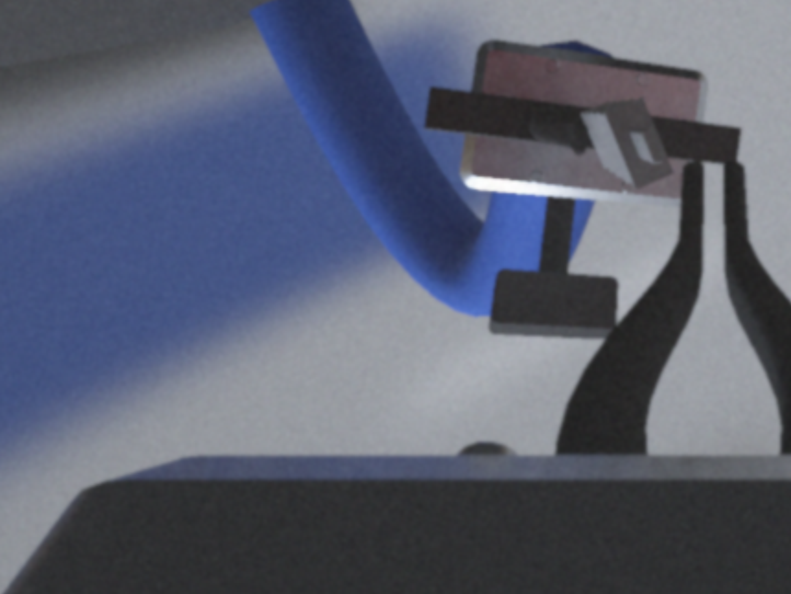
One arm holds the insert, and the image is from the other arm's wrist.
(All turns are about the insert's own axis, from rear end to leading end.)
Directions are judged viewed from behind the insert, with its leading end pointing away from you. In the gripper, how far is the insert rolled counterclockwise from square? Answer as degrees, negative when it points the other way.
-30
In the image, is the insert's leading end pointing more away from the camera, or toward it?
toward
